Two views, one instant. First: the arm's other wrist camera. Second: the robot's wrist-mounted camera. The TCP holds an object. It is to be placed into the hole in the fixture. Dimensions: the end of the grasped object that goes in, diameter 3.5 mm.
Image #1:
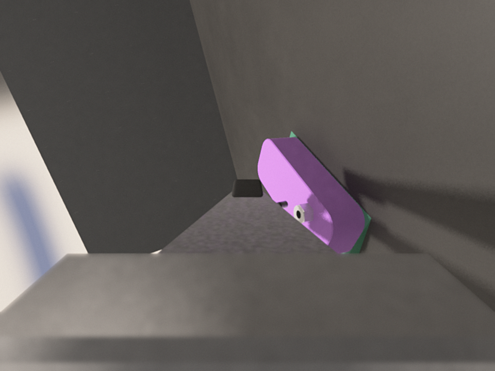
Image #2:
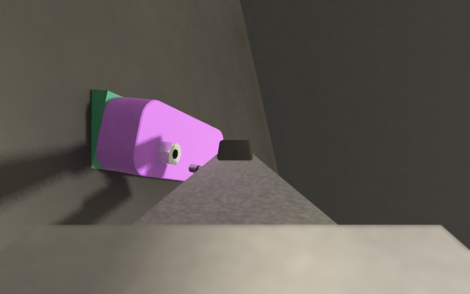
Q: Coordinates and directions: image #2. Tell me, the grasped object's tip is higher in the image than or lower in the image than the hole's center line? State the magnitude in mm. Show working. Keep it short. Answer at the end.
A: Leading end at [190, 167], hole at [175, 154]
Gap along the axis ≈ 6.1 mm
Pushed straight in, it lands at [178, 165]
Its miss has a component of 11.1 px down in the image
Scale that way ≈ 2.32 px/mm
Offset = 11.1 / 2.32 = 4.8 mm
Final answer: Lower, 4.8 mm
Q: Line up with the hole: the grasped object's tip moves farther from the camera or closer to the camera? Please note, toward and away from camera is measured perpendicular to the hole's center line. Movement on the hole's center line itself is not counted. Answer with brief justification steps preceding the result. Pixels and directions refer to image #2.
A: Image #2: leading end at [190, 167], hole at [175, 154]
Image #1: leading end at [286, 203], hole at [298, 214]
Let g be the gap along the axis, d the offset away from image #2's camera, and s the offset downward in image #2
s ≈ 4.8 mm
In image #2 it looks 7.2 mm out along the axis: 0.84 g + 0.54 d - 0.01 s = 7.2
In image #1 it looks -6.1 mm across the axis (down is positive): -0.75 d - 0.66 s = -6.1
Solving: g = 6.1 mm, d = 3.9 mm
Final answer: Closer
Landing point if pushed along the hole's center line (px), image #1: [297, 202]
